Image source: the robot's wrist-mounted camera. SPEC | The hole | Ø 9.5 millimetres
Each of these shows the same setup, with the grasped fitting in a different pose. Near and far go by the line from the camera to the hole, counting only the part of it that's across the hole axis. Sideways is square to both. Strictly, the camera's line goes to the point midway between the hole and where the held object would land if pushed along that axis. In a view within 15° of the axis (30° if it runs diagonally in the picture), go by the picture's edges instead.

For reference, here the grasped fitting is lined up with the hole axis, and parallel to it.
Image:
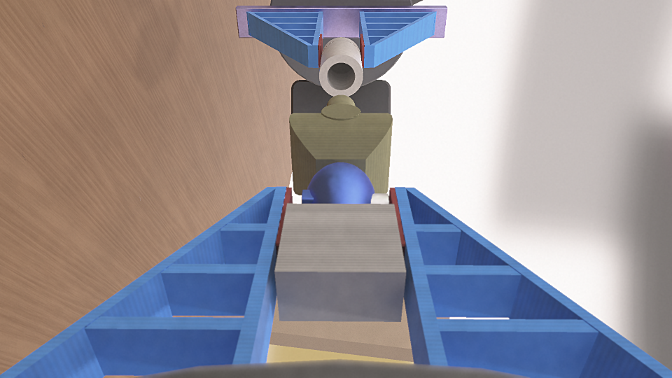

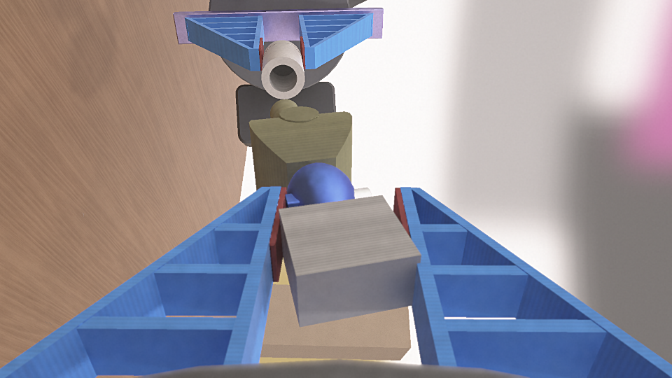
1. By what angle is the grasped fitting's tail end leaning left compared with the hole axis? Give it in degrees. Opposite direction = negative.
-8

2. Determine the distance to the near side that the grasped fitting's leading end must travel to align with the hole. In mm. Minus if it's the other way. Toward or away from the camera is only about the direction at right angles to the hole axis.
-0.3
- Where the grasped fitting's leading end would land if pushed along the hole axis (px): (283, 77)

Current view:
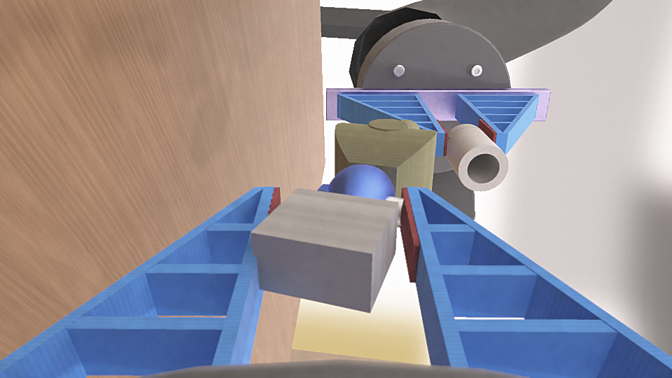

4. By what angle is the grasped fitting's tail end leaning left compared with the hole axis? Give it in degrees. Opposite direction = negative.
18

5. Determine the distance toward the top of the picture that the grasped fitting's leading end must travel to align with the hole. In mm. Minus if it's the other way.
-11.2
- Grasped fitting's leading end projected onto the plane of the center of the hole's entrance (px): (405, 132)

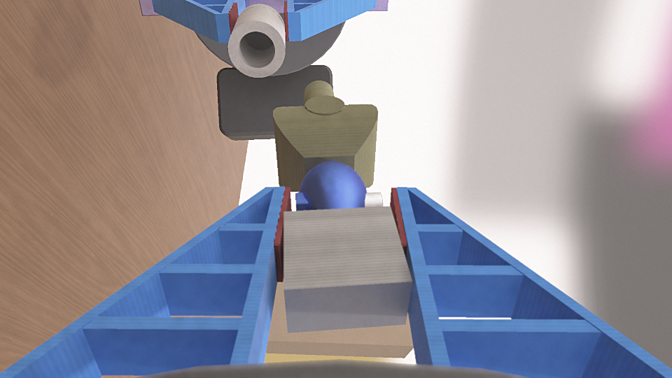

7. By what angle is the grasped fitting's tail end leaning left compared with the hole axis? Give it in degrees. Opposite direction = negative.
0

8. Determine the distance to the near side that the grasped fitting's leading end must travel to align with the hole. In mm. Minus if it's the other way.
11.8
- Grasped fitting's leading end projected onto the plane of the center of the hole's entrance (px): (318, 93)

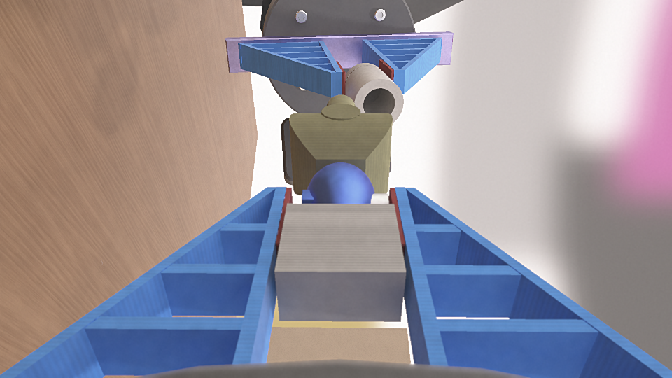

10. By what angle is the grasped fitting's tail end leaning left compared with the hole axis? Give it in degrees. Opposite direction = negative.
8
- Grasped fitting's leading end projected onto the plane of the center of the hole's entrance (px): (339, 105)

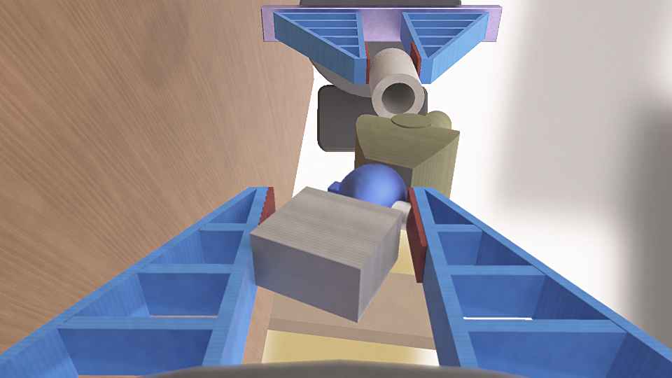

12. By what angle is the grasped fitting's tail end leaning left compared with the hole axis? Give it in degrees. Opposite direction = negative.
22

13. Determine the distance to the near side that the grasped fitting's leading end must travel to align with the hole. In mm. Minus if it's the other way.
8.4
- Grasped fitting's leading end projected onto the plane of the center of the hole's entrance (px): (433, 114)
